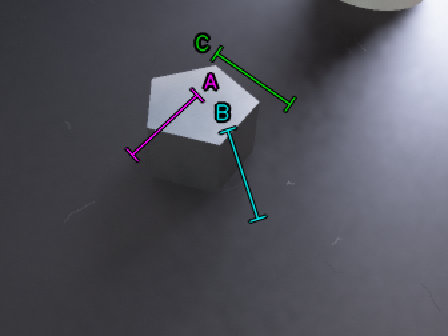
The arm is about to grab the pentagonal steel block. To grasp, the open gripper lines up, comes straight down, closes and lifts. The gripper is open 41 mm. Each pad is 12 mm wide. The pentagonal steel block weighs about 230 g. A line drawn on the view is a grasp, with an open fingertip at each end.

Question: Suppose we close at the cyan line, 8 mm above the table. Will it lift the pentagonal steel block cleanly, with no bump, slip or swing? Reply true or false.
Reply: false
